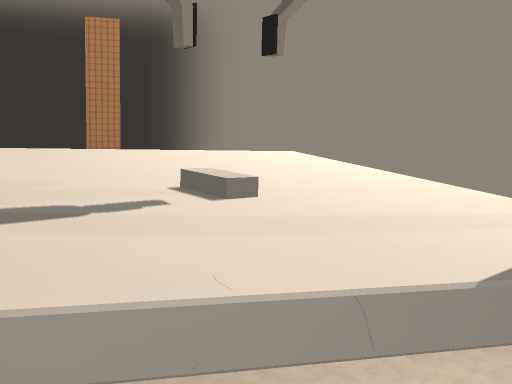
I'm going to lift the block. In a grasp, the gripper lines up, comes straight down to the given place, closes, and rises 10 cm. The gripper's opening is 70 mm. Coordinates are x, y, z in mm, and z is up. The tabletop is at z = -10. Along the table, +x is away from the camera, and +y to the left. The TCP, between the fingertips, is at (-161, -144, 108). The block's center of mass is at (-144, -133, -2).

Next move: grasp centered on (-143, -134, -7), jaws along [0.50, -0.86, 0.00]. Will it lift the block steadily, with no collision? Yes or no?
Yes
